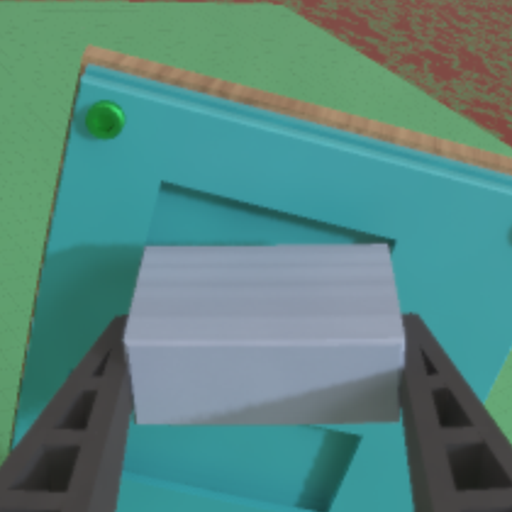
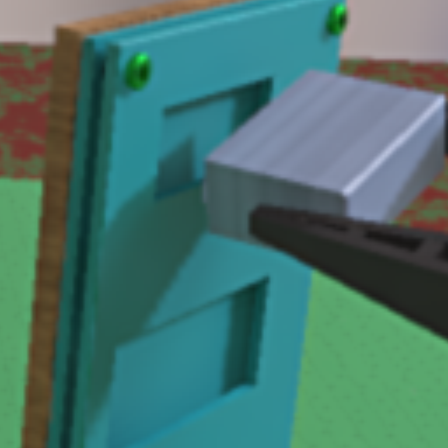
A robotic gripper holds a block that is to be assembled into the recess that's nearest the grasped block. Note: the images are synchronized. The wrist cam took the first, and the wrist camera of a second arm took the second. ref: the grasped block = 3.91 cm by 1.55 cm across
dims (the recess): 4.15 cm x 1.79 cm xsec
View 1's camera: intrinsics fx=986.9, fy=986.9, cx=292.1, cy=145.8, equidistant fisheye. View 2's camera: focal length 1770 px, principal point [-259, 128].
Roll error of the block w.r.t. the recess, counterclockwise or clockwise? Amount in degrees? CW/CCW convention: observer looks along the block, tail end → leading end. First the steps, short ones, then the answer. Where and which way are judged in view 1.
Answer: Across its leading end, its midline runs from [153, 284] to [381, 282]
Matched to the recess, that would run from [155, 256] to [375, 309]
So it's rolled about 17° counterclockwise
Final answer: counterclockwise, 17°
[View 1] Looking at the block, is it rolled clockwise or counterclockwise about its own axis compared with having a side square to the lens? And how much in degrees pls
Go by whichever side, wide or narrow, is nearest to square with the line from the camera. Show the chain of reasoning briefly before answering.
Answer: Across its leading end, its midline runs from [153, 284] to [381, 282]
Square to the camera, that would run from [153, 280] to [381, 286]
So it's rolled about 2° counterclockwise
Final answer: counterclockwise, 2°
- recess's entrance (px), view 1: [266, 255]
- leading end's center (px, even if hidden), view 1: [267, 284]
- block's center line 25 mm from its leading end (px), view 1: [265, 376]
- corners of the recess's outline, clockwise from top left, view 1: [161, 180], [397, 240], [364, 322], [138, 268]
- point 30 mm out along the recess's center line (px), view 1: [264, 359]
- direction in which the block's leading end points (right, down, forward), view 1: [-0.01, -0.41, 0.91]
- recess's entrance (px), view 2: [216, 136]
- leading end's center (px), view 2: [257, 148]
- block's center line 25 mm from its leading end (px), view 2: [385, 178]
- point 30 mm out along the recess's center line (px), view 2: [366, 171]
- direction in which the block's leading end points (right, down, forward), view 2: [-0.72, -0.20, 0.66]
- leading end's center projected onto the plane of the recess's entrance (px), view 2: [216, 139]
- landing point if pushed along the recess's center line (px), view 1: [268, 257]
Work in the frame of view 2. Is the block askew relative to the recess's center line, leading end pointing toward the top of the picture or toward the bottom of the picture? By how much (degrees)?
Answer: 0°
